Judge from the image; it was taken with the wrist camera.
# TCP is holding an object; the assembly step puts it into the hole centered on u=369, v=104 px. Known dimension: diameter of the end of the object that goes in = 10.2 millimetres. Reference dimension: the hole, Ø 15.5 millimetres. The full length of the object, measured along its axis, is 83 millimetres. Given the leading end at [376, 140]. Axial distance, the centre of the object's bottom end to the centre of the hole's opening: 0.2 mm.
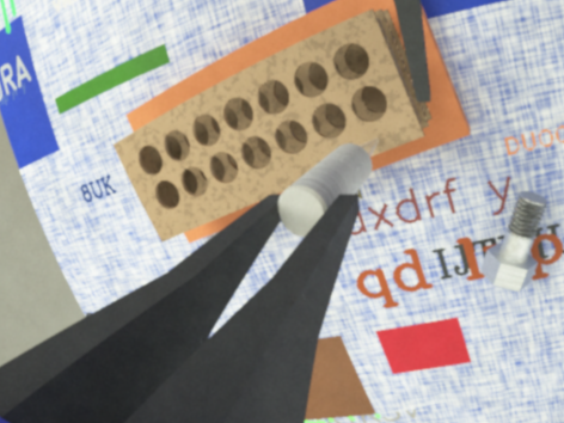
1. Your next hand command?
Swing the object's rear end 4.1° to the right, pivoting on its leading end. Move the object 2.6 mm to the left and 15.6 mm toward the top of the picture. Then guide it straight in.
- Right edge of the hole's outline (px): [387, 103]
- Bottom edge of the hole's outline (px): [369, 122]
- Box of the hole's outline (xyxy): [351, 85, 387, 122]
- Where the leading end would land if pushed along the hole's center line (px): [376, 140]
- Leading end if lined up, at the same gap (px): [369, 104]
